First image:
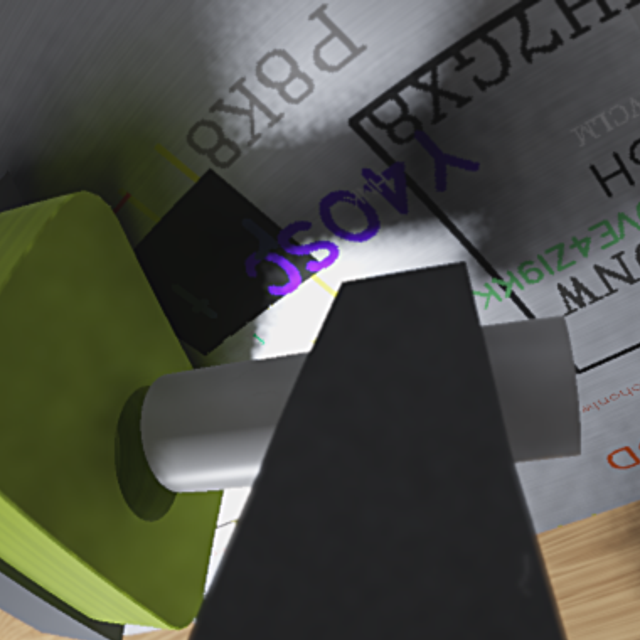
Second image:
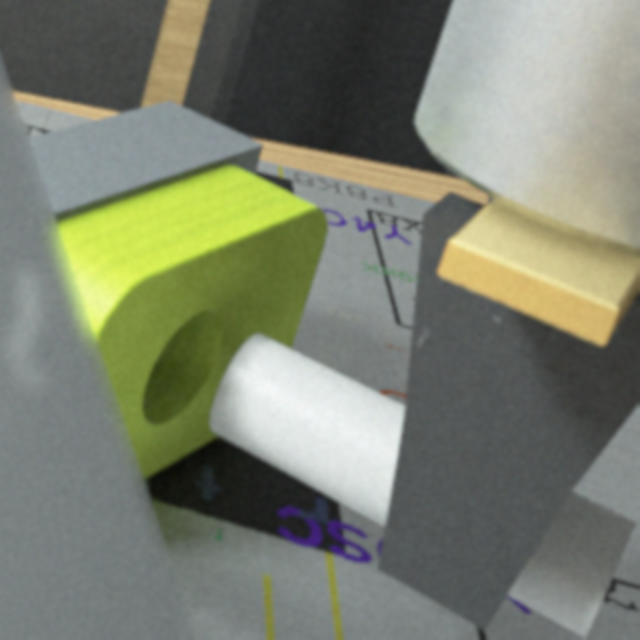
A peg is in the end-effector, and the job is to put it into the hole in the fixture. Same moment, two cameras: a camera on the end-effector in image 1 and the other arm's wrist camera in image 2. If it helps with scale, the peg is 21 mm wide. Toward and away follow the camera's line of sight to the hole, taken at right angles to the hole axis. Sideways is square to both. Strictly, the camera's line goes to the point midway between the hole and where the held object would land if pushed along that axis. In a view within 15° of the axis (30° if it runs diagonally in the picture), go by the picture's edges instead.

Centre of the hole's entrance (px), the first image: (151,453)
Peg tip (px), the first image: (177,432)
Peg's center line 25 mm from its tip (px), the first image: (303,417)
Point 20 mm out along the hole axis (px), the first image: (246,452)
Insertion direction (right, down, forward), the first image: [-1.00, 0.04, 0.05]
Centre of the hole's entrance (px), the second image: (183,367)
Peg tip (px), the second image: (237,382)
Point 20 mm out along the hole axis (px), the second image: (272,424)
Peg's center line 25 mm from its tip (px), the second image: (362,448)
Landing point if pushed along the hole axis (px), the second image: (201,360)
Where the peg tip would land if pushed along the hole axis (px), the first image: (137,433)

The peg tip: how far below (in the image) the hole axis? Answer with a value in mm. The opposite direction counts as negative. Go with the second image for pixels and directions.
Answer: -3.1

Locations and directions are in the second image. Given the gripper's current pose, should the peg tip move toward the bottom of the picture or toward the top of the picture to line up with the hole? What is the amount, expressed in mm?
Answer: Down, 3.1 mm

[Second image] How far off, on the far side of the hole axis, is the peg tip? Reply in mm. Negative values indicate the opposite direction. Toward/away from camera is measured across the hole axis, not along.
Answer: 5.3

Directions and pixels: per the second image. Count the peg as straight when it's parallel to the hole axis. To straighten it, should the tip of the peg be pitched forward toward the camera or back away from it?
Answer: The tip should be pitched back away from the camera.

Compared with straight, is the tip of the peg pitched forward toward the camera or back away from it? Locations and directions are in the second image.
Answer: The tip is pitched forward toward the camera.
